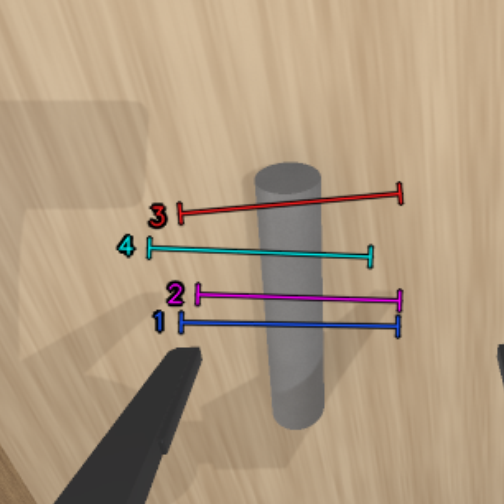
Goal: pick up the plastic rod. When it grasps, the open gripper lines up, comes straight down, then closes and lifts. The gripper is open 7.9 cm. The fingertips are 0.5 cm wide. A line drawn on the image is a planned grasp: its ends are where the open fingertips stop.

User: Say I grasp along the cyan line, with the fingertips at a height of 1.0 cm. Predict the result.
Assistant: It's held firmly, and lifts cleanly.
